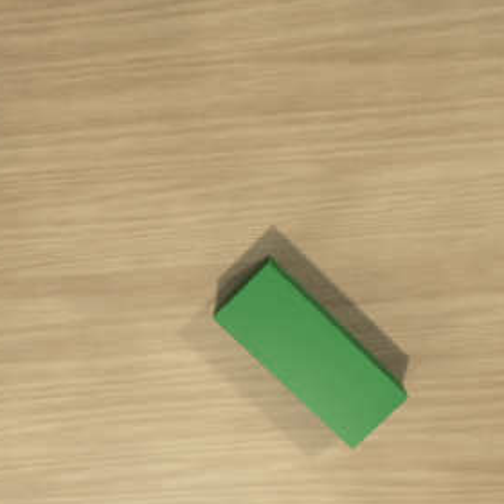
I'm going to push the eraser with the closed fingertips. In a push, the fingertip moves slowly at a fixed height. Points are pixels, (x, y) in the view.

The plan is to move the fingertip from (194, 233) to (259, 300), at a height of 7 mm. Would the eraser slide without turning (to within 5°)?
Yes
